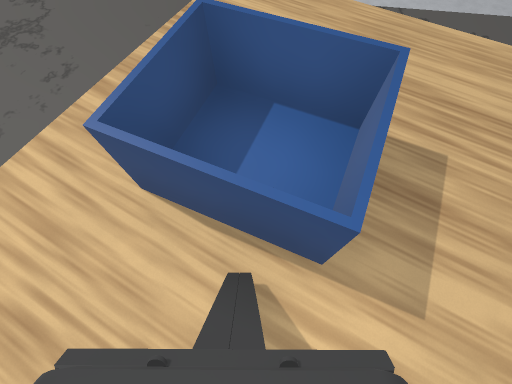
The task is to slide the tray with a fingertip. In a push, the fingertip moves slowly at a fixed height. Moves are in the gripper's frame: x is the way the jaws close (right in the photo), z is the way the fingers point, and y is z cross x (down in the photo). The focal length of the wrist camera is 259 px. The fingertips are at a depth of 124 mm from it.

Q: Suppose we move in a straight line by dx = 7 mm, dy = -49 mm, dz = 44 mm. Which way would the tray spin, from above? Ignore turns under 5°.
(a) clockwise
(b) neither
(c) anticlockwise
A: b
